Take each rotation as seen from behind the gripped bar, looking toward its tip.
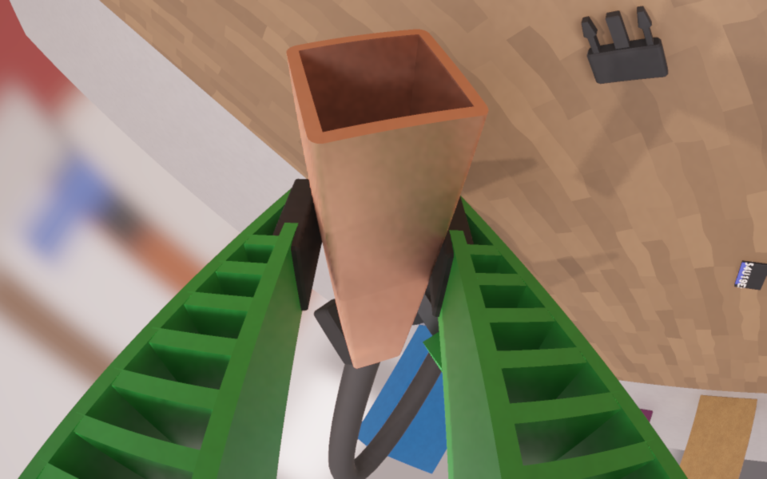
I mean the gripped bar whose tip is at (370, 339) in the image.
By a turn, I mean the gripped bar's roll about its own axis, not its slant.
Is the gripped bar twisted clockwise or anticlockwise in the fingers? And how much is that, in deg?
Anticlockwise, 19.3°

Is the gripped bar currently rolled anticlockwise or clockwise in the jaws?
Anticlockwise
